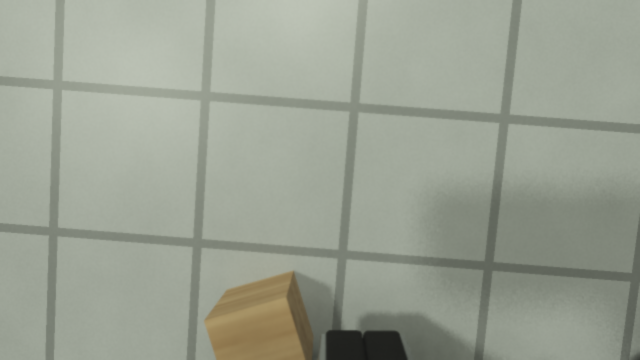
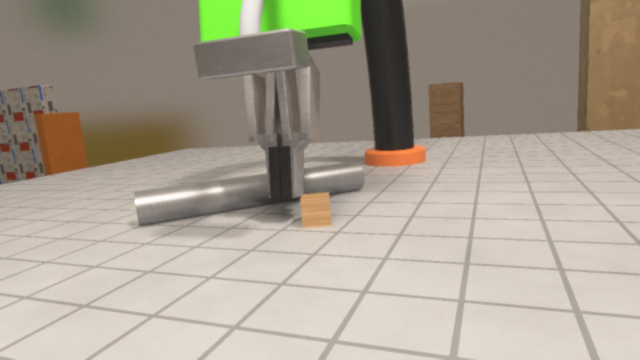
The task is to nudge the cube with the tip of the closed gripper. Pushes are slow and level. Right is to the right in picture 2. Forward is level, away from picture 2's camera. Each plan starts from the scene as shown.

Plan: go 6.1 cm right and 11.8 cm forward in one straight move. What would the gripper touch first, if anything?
The solid steel rod

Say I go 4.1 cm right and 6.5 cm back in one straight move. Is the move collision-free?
No

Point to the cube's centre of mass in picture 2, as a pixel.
[316, 209]

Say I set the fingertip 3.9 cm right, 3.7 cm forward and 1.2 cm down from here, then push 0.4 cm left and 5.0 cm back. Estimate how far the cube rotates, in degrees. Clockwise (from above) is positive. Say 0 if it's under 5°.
42

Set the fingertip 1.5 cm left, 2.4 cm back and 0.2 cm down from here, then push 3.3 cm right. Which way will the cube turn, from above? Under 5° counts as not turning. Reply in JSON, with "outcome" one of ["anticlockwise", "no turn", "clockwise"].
{"outcome": "anticlockwise"}

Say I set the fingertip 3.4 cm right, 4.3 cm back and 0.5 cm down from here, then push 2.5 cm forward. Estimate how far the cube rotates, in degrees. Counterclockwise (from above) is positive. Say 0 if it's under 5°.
51

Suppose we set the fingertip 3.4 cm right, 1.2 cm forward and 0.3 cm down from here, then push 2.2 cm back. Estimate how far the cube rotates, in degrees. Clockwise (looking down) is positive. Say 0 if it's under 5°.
28

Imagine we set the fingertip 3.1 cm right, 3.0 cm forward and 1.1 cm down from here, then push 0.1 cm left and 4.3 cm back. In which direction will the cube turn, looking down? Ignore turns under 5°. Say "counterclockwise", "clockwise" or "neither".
clockwise

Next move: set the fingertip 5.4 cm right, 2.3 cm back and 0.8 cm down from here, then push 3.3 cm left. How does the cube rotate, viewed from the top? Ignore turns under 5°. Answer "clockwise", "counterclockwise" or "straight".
clockwise

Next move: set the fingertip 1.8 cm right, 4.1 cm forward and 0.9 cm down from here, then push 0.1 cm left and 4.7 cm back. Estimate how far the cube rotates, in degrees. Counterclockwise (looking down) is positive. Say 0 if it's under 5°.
17

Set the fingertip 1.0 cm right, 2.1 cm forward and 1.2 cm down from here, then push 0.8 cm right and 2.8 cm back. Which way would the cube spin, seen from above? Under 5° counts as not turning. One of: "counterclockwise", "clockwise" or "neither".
counterclockwise
